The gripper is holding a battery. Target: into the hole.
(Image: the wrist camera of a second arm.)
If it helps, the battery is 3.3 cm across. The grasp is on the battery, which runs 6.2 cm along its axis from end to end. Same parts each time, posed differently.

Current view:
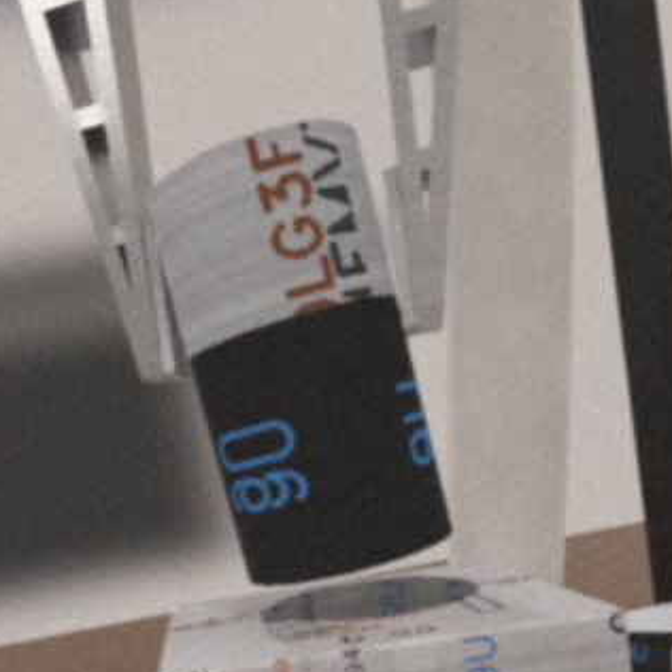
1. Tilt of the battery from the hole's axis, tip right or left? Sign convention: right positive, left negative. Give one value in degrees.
7
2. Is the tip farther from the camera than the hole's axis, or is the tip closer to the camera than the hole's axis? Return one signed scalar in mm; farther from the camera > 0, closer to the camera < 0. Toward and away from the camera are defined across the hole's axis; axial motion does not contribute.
-3.7
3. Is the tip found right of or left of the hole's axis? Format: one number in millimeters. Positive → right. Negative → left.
-2.6
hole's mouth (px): (370, 596)
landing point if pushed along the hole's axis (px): (355, 602)

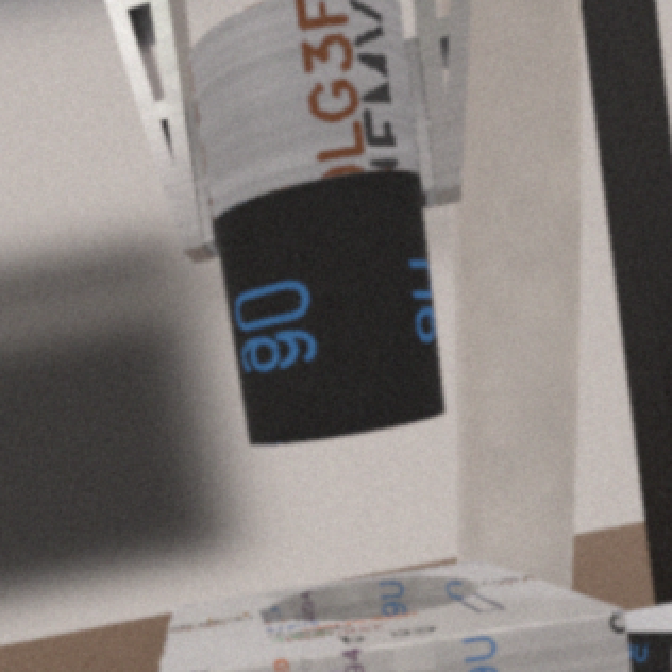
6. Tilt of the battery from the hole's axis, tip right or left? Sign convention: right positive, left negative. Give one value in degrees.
0
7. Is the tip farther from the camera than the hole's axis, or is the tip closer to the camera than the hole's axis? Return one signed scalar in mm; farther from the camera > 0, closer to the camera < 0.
6.9
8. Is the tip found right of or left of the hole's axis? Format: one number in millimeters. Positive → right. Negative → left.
-0.7
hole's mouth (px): (370, 596)
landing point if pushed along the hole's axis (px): (365, 590)
